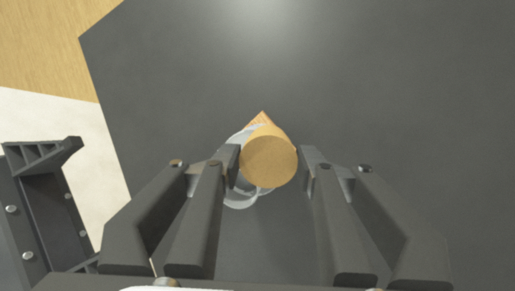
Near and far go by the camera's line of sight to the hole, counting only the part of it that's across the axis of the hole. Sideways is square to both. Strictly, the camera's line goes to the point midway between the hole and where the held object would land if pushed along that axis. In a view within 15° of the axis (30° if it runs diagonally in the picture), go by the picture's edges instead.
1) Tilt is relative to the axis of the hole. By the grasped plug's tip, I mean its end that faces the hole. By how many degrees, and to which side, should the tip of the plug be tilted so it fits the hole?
9.1° to the right
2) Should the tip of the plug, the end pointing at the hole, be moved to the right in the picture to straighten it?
Yes
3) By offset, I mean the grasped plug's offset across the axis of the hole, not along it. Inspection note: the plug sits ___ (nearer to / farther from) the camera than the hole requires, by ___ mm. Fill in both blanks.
Nearer to, 41.3 mm
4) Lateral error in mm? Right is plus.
3.2 mm
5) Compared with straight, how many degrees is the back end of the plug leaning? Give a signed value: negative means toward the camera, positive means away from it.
+7.2°
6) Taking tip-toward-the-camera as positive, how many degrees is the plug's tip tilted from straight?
7.2 degrees
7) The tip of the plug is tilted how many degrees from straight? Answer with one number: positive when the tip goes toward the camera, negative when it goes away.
+7.2°
